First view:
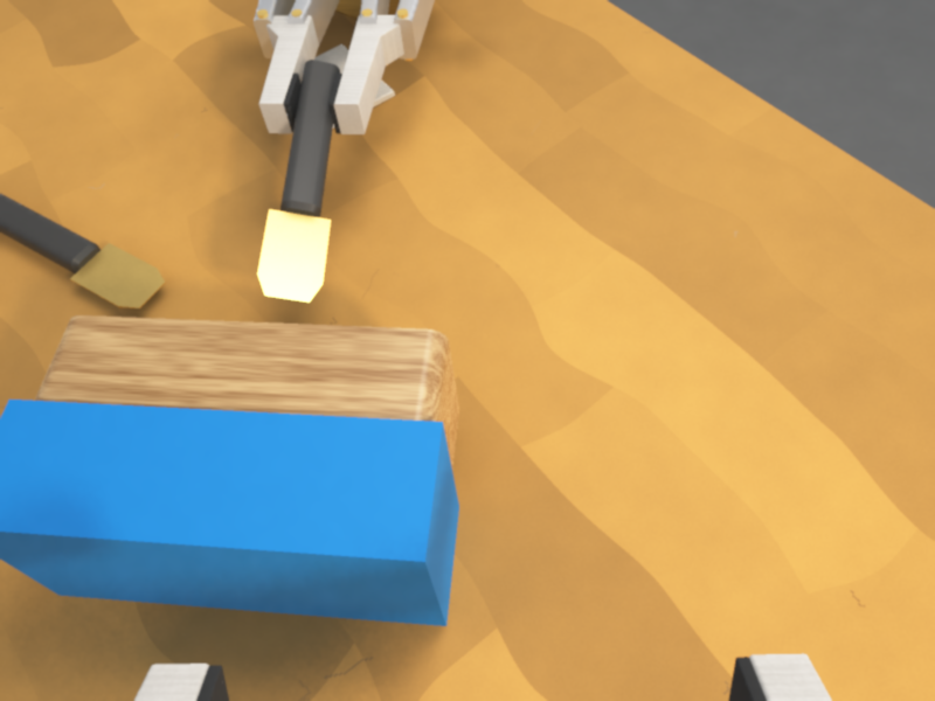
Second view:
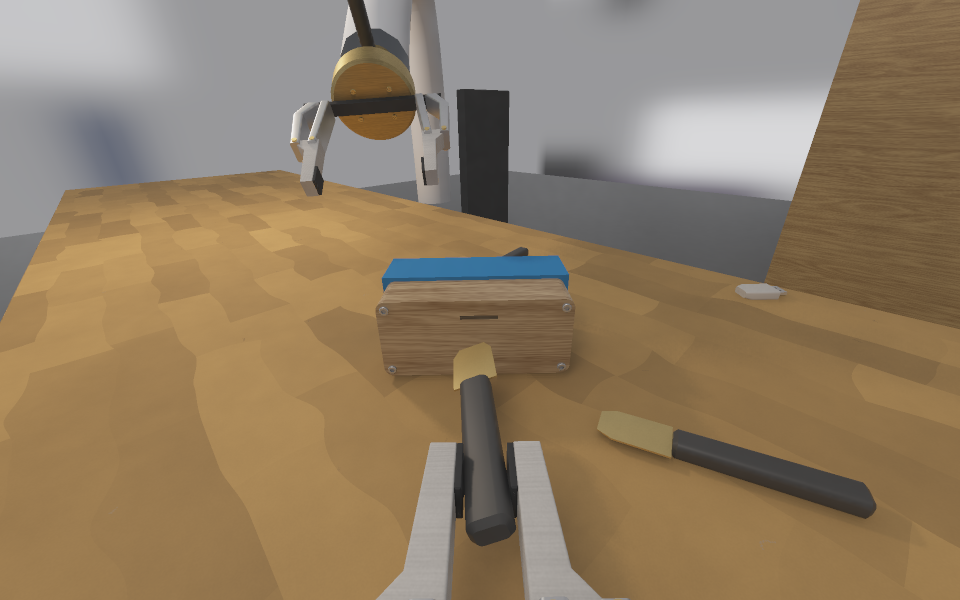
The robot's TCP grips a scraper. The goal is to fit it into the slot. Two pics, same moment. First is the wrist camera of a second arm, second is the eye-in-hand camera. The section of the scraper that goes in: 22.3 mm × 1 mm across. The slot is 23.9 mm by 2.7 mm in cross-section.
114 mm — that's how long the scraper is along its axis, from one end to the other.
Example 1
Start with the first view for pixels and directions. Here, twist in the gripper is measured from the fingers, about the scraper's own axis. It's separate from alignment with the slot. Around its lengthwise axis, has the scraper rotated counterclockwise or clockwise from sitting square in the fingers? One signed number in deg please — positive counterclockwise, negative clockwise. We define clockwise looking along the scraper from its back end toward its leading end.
19
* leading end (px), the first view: (287, 299)
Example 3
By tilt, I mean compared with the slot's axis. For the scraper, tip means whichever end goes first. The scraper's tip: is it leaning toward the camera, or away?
away
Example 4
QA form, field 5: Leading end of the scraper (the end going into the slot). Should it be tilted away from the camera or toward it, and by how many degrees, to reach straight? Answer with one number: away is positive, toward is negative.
-2°
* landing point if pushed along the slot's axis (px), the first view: (272, 354)
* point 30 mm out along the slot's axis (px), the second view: (478, 343)
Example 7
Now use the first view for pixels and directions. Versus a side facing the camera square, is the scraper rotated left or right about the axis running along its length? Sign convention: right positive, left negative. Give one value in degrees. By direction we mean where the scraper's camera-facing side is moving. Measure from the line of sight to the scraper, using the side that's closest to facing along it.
-1
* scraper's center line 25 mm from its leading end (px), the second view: (474, 370)
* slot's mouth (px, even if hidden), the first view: (253, 342)
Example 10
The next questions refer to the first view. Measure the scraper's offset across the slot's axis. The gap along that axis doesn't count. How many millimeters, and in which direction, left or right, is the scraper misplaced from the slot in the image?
7 mm, right
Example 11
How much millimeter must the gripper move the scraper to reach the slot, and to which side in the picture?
7 mm to the left
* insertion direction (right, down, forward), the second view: [0.00, -0.44, 0.90]
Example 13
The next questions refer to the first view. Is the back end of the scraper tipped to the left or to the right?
left
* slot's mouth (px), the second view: (478, 317)
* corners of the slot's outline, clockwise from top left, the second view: (459, 316), (498, 315), (498, 319), (459, 319)
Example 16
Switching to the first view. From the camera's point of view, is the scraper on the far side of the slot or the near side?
The far side
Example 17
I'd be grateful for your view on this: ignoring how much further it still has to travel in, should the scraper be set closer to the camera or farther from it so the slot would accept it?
closer
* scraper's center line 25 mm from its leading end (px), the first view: (296, 240)
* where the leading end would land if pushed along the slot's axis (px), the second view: (472, 326)
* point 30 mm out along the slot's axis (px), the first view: (274, 270)
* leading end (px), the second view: (471, 346)
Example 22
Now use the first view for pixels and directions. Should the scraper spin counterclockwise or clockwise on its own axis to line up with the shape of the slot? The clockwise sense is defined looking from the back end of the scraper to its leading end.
clockwise
